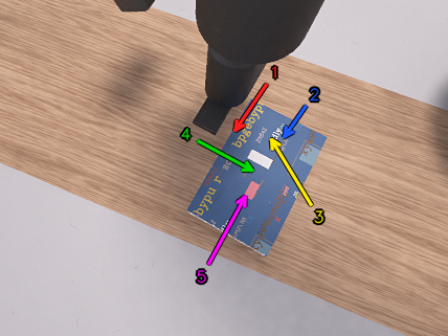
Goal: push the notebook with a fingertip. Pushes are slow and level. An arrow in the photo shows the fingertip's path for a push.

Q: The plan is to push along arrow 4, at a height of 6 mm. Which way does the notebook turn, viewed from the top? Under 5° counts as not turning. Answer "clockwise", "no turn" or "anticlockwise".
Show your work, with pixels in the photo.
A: The push goes from (198, 141) to (252, 170).
In the photo, it goes mostly right.
The center of mass is at (257, 174).
The push's line passes through the center of mass.
Pushing right, through the center of mass, slides it with almost no turn.
Answer: no turn
